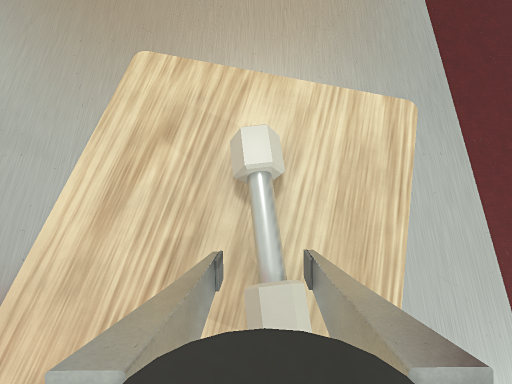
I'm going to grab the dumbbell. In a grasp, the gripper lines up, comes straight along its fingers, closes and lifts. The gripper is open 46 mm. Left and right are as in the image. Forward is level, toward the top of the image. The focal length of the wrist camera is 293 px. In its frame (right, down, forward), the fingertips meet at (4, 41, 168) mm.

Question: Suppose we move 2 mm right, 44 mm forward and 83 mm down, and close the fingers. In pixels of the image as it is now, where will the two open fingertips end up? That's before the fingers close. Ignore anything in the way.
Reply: (239, 226) and (291, 225)

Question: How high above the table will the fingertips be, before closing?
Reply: 27 mm

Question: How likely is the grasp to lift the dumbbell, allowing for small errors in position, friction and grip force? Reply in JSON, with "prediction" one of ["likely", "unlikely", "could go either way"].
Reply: {"prediction": "could go either way"}

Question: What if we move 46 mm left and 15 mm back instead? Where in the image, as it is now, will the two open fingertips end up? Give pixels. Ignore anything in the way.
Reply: (139, 293) and (221, 291)

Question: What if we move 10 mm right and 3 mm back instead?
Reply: (240, 268) and (321, 267)
